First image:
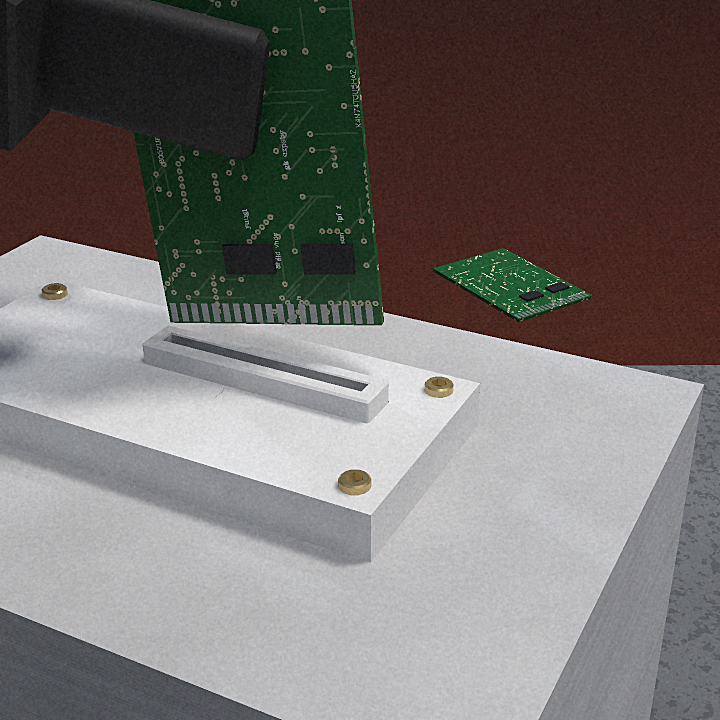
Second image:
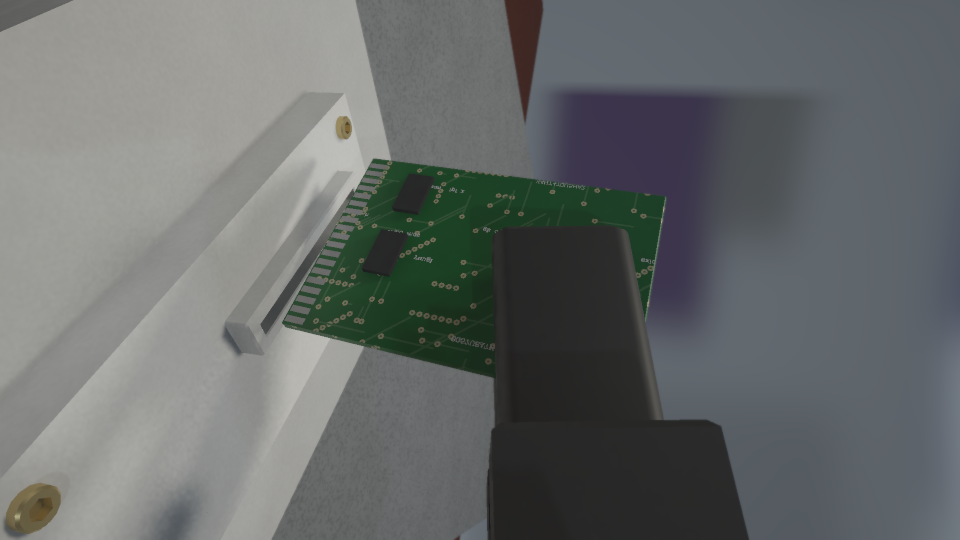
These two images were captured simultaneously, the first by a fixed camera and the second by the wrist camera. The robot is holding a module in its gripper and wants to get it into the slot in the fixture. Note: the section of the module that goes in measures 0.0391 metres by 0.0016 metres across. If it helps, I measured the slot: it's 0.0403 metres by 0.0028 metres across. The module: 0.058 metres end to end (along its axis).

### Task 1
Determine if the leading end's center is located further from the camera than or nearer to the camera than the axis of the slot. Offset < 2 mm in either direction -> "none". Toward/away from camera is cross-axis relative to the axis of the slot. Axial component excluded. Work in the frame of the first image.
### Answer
further
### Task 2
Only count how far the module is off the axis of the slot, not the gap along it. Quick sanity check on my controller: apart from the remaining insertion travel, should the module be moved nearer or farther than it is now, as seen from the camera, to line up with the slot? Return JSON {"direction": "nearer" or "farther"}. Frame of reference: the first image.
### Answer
{"direction": "nearer"}
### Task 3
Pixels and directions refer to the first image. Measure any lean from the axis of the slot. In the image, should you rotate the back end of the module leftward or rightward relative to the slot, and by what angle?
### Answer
Rightward, 5°
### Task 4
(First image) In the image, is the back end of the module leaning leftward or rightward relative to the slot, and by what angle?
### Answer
Leftward, 5°
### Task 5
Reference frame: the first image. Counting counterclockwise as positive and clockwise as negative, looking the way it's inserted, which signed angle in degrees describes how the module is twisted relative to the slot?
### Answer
13°
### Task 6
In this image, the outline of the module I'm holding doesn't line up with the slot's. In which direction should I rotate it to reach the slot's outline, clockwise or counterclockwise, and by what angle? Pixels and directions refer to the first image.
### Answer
Clockwise, 13°.
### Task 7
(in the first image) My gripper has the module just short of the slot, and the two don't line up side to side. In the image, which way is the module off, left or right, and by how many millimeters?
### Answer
Right, 2.7 mm
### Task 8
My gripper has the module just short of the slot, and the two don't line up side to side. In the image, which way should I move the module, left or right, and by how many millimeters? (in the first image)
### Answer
Left, 2.7 mm
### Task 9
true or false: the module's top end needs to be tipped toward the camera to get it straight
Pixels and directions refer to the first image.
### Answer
true
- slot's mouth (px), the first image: (261, 360)
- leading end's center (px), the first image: (275, 322)
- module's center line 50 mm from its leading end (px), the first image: (232, 34)
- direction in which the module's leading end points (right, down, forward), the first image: [0.10, 0.89, 0.45]
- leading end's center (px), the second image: (332, 235)
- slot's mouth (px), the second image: (315, 252)
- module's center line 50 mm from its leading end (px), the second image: (599, 283)
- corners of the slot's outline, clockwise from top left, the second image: (353, 187), (356, 198), (266, 335), (261, 324)
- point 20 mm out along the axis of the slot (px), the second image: (411, 261)
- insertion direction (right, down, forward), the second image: [-0.97, -0.10, 0.22]
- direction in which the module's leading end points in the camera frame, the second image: [-0.94, -0.17, 0.28]
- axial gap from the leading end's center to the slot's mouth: 5.1 mm
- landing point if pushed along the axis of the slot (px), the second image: (308, 232)
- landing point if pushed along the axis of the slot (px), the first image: (276, 348)
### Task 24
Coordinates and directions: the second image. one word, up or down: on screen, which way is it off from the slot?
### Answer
up
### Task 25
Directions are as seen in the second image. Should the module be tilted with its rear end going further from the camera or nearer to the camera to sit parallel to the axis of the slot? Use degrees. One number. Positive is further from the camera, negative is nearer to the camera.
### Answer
4
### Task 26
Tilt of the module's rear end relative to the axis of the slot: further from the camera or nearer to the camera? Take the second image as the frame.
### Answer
nearer
